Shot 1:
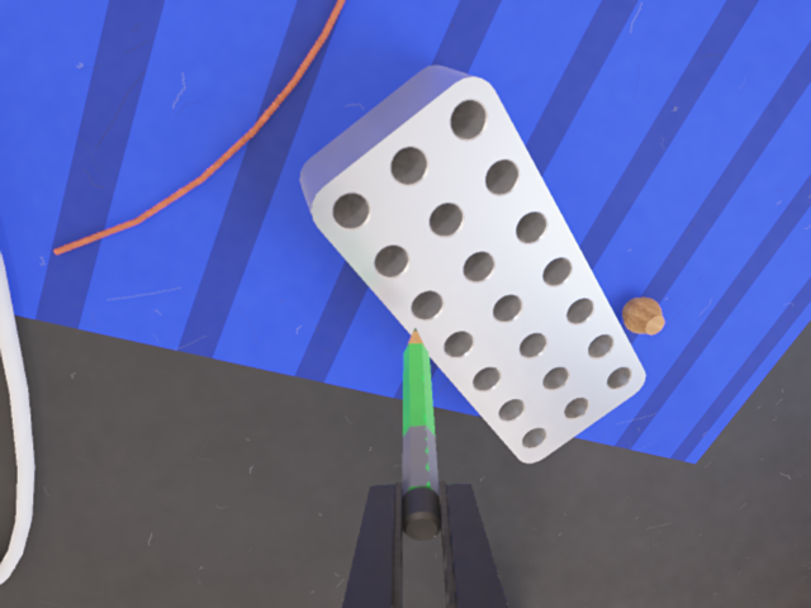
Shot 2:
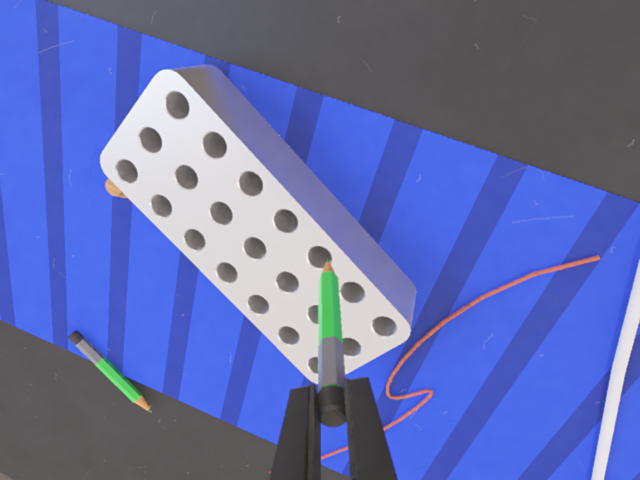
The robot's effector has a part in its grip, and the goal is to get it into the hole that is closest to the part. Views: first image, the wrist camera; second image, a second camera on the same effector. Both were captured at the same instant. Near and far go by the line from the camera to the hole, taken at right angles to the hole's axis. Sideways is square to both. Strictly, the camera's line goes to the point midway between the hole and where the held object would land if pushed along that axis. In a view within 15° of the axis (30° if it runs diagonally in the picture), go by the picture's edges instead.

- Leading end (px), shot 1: (415, 328)
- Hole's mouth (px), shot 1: (427, 306)
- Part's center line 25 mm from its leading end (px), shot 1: (416, 362)
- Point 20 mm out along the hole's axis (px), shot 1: (443, 331)
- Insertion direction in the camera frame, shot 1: [-0.27, -0.47, 0.84]
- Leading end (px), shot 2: (327, 259)
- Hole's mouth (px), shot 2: (319, 258)
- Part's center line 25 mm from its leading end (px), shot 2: (328, 287)
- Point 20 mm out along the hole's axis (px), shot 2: (307, 276)
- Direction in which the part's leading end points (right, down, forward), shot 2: [0.00, -0.44, 0.90]
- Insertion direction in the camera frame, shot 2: [0.27, -0.42, 0.87]
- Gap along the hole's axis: 9.7 mm
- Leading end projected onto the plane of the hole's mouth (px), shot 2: (332, 251)
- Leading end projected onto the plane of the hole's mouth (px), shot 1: (408, 316)
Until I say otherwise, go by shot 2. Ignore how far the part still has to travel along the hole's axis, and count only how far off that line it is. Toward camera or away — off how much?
7.6 mm toward the camera.
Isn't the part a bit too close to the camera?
Yes
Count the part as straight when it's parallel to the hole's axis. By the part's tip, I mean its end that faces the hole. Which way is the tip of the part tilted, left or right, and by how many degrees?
Left, 14 degrees
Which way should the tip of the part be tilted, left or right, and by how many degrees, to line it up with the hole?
Right, 14 degrees
